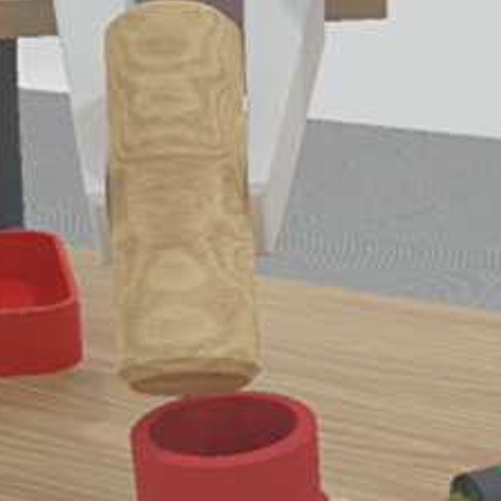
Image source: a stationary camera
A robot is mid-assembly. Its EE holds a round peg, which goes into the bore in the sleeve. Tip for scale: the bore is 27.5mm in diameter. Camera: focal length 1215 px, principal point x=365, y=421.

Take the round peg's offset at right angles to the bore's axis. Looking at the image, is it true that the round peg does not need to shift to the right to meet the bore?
No
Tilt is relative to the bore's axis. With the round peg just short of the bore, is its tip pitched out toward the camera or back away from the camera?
Out toward the camera
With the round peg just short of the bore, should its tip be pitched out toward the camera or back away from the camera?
Back away from the camera
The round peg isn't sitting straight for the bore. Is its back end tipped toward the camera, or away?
Away
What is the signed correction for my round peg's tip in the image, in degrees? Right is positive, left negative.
2°
